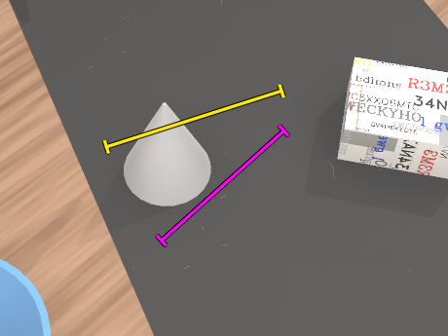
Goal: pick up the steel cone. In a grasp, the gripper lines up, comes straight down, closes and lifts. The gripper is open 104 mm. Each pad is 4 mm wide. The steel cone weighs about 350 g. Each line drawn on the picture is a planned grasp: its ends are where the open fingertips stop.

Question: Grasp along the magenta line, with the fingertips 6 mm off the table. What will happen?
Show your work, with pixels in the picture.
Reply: Open fingertips: (161, 240) and (283, 130)
Way in: clear.
Between the pads: nothing. They close 9 mm to the side of it.
Answer: The fingers miss it, and close on air.
